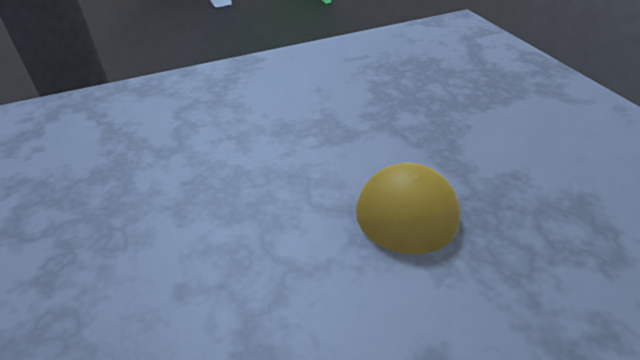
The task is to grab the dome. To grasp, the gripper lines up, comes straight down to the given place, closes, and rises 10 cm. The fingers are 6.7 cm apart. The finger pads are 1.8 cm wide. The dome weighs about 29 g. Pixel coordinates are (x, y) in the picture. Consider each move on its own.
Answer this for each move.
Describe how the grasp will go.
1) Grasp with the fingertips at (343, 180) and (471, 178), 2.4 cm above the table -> It slips out of the fingers as they lift.
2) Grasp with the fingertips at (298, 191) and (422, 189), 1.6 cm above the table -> A finger hits the dome on the way in.
